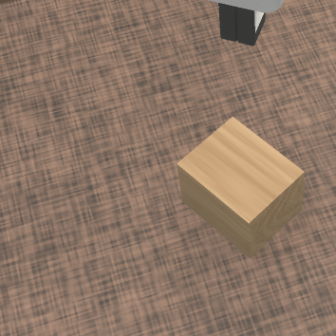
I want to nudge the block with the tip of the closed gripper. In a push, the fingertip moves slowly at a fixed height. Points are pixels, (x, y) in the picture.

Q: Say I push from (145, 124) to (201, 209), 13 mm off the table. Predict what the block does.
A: It slides, and turns counterclockwise by about 40° (seen from above).
